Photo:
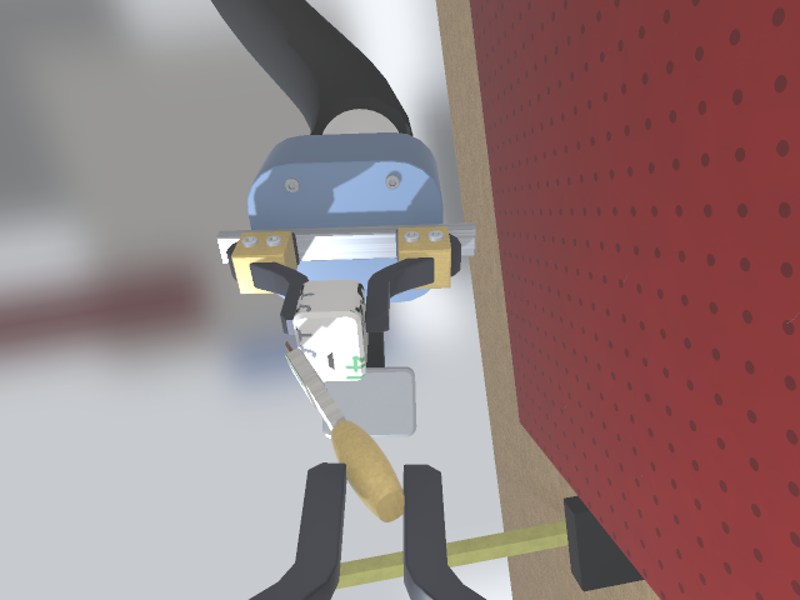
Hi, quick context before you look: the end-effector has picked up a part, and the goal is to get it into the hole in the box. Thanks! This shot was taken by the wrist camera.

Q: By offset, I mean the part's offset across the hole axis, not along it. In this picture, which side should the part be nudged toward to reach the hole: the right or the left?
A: It should be nudged toward the right.
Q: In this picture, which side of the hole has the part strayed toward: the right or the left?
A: It has strayed toward the left.
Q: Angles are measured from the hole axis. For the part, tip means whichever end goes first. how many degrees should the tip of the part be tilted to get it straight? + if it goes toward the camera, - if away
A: +19°
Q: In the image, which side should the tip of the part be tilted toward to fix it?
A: Right
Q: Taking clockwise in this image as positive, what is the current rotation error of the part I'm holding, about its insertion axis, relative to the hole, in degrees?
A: -14°
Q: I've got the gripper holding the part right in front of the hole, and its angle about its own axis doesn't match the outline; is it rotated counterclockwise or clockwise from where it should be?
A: It's rotated 14° counterclockwise from where it should be.
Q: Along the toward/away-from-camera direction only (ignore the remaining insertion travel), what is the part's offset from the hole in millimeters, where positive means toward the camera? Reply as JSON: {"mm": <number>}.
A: {"mm": 2}
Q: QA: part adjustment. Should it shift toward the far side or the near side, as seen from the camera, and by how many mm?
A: Far side, 2 mm
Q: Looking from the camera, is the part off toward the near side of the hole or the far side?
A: Near side
